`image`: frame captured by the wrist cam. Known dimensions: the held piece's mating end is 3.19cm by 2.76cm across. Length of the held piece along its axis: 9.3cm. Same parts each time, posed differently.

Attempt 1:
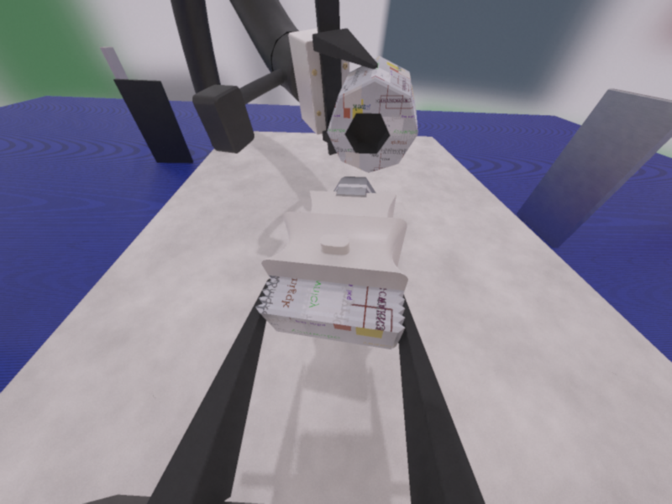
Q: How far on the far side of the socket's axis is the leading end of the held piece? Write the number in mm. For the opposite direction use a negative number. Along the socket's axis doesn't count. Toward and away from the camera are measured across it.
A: 14.5

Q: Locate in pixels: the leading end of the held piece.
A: [355, 191]

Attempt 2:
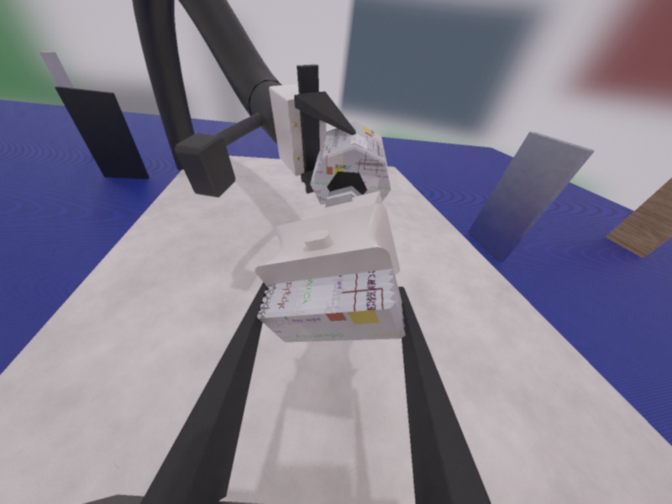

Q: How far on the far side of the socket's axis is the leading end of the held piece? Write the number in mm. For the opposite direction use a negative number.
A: -8.4

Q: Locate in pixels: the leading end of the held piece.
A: [347, 202]

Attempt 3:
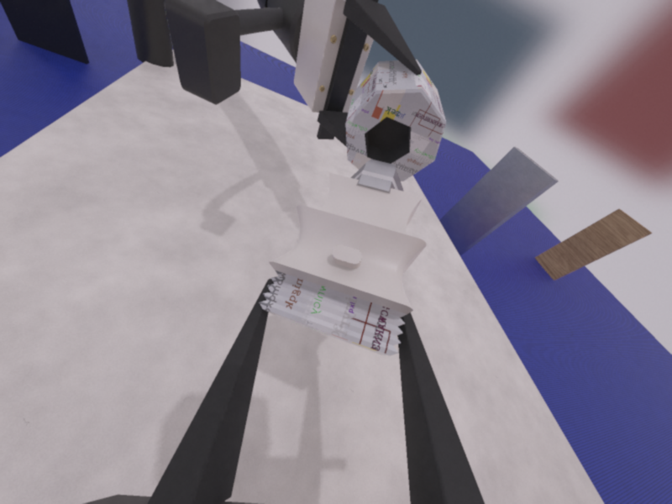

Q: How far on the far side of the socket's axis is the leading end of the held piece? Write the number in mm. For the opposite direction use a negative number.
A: 2.1

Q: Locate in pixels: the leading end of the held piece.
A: [379, 176]
